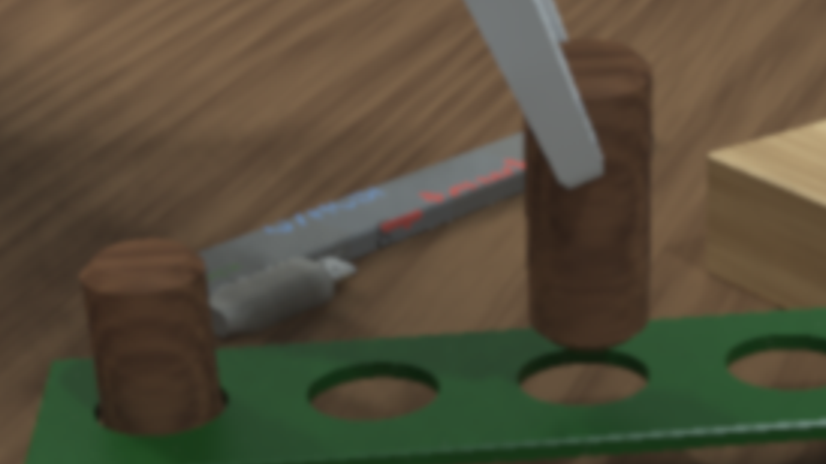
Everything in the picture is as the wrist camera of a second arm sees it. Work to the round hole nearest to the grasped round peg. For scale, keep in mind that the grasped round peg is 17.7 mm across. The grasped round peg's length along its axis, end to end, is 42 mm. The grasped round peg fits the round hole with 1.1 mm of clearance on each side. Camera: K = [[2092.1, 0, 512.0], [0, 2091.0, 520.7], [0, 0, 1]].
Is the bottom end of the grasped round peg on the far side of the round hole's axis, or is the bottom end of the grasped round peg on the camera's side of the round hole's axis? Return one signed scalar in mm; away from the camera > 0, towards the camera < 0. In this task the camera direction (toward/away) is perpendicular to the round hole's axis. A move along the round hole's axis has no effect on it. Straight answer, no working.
-3
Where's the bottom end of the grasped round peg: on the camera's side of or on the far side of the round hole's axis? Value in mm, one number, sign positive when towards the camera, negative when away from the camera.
+3
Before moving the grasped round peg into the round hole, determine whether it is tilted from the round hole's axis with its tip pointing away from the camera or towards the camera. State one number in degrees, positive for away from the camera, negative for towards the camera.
+6
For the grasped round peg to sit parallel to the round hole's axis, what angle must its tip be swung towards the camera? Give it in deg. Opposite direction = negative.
+6
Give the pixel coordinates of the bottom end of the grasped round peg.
[589, 327]
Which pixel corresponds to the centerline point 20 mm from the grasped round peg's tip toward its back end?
[588, 203]
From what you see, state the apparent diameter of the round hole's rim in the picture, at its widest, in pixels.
133
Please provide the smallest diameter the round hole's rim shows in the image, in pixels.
57
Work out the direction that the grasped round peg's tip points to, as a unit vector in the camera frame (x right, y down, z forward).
[0.03, 0.82, 0.58]
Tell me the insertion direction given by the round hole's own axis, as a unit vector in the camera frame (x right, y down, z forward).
[0.04, 0.87, 0.49]
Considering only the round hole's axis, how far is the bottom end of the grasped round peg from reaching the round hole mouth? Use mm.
9 mm
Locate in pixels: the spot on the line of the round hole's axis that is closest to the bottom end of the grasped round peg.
[581, 319]
